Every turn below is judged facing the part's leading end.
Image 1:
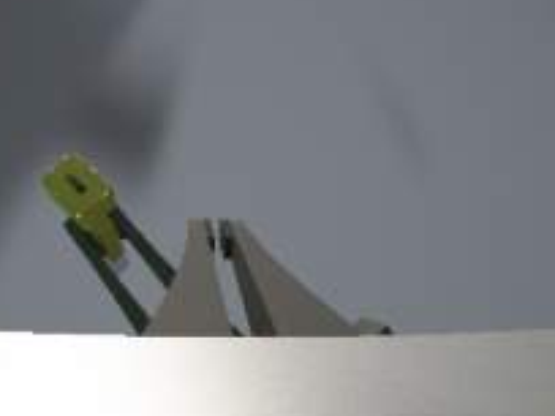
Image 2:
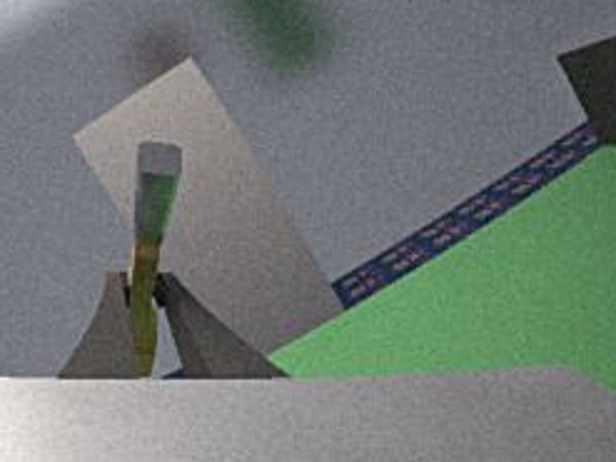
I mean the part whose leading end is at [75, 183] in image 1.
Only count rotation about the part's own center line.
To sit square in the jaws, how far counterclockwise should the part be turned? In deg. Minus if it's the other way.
-6
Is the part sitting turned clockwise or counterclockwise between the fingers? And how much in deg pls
counterclockwise, 6°
